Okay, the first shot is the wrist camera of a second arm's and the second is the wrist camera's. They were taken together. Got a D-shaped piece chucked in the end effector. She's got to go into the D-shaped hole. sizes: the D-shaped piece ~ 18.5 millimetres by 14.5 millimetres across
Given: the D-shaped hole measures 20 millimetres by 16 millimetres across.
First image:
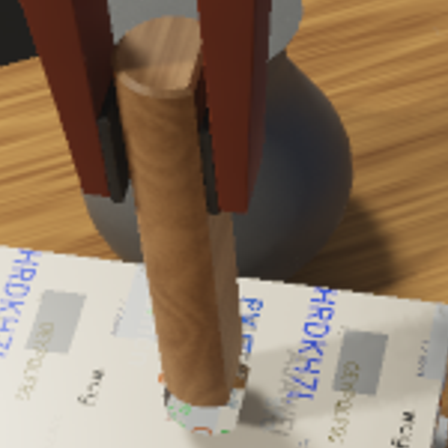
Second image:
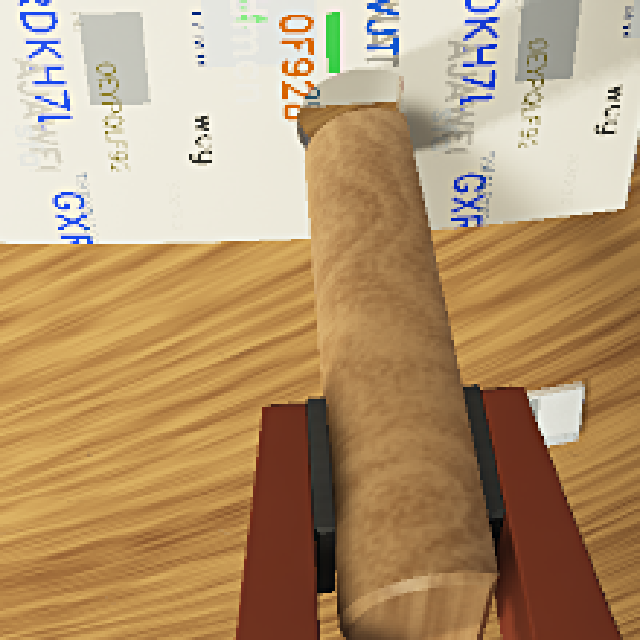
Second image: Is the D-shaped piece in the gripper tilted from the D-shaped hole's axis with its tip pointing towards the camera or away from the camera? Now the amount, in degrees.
0°
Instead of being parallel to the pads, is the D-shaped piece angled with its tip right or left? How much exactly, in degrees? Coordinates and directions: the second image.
0°
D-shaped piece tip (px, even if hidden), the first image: (210, 373)
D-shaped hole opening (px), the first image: (213, 394)
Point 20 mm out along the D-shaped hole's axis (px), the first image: (205, 326)
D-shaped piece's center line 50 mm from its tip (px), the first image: (186, 179)
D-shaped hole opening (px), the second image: (361, 121)
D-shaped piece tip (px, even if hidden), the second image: (367, 154)
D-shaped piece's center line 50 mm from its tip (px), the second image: (408, 425)
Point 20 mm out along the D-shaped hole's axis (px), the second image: (376, 208)
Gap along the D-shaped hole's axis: 7.2 mm
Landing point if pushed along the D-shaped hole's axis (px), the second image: (362, 125)
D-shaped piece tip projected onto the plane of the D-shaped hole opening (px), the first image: (213, 397)
